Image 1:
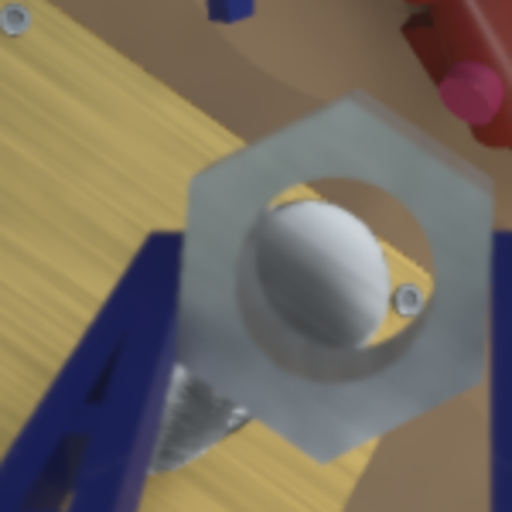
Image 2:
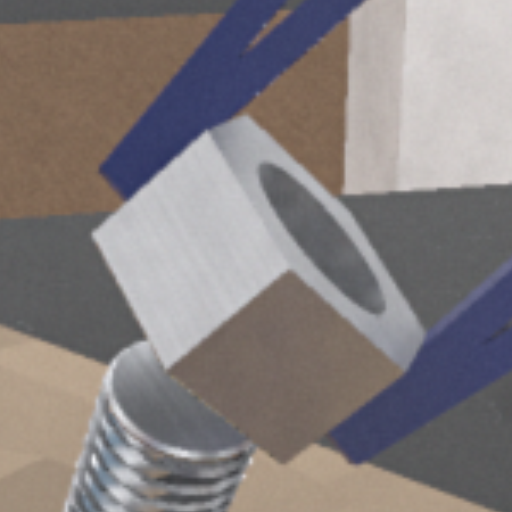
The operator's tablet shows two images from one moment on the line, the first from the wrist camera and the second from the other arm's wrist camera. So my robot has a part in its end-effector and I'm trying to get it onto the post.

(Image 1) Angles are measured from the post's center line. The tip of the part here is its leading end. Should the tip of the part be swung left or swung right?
It should be swung left.
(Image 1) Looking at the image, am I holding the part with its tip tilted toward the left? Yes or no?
No
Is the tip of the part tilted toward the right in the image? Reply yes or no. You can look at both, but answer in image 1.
yes
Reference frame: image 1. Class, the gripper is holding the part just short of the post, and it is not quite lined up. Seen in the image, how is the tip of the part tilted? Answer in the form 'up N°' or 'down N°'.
up 25°
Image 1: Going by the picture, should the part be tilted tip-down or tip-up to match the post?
tip-down
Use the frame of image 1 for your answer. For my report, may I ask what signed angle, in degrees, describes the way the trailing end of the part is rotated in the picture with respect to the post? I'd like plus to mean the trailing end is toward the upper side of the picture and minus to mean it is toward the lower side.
-25°
